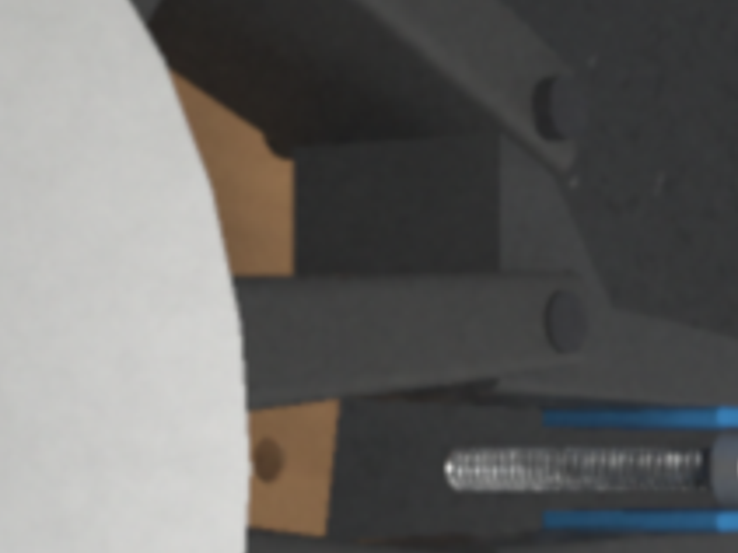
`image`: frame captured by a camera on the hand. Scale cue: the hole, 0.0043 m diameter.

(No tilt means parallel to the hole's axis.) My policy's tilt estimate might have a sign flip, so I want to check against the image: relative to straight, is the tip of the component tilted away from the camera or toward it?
The tip is tilted away from the camera.
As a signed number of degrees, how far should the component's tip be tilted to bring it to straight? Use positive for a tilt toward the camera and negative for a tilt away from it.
+3°
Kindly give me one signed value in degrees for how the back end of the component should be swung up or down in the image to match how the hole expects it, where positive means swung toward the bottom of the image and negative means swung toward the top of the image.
+2°
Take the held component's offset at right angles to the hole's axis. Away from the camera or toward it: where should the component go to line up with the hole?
Toward it
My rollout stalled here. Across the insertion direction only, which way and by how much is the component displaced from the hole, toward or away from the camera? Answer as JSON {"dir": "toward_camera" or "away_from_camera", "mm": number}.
{"dir": "away_from_camera", "mm": 3.5}
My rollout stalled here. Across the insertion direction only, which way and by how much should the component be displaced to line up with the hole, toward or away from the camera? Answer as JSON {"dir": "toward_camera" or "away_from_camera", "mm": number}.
{"dir": "toward_camera", "mm": 3.5}
